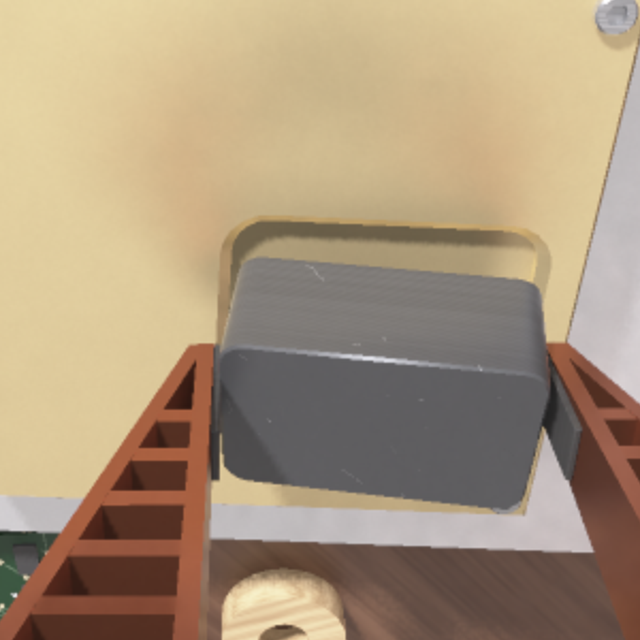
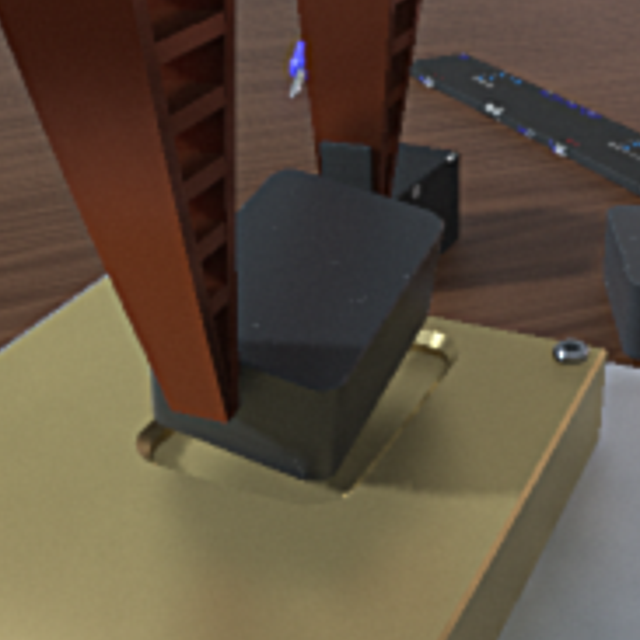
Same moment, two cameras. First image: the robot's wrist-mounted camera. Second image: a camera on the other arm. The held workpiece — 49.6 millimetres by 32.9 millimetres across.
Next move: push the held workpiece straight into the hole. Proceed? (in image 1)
Not yet. Swing the held workpiece's back end 11° right and 9° closer to the camera, pivoting on its leading end. Twist it 3° clockwise, as seen from its back end. Then guide it straight in.
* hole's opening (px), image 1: (378, 322)
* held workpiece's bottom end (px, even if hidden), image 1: (382, 338)
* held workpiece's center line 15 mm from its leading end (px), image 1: (377, 403)
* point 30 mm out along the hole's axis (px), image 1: (400, 428)
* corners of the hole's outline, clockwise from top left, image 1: (233, 223), (546, 238), (508, 410), (224, 398)
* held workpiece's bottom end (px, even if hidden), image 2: (297, 360)
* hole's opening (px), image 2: (305, 393)
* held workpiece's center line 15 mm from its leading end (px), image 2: (302, 293)
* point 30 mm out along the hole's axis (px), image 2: (294, 237)
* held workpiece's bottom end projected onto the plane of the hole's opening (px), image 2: (299, 392)
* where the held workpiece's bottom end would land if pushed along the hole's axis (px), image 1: (378, 317)

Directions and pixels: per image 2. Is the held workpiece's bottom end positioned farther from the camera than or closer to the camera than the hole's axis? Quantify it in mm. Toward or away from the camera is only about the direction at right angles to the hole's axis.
0.4 mm farther
